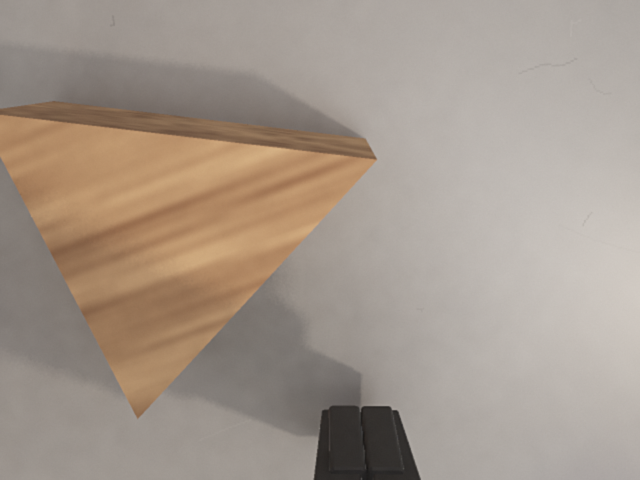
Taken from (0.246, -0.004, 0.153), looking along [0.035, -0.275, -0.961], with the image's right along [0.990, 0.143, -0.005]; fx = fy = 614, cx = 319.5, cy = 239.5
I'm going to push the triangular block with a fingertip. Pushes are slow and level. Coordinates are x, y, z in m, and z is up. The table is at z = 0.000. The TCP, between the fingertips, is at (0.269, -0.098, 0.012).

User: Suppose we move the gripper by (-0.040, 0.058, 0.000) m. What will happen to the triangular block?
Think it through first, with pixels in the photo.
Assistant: The push goes from (359, 441) to (232, 209).
In the photo, it goes mostly up.
The center of mass is at (182, 218). Projected to the push's height, it's at (187, 212).
The push's line passes right of the center of mass.
Pushing up, right of the center of mass, turns it counterclockwise.
Answer: It slides, and turns counterclockwise by about 15° (seen from above).
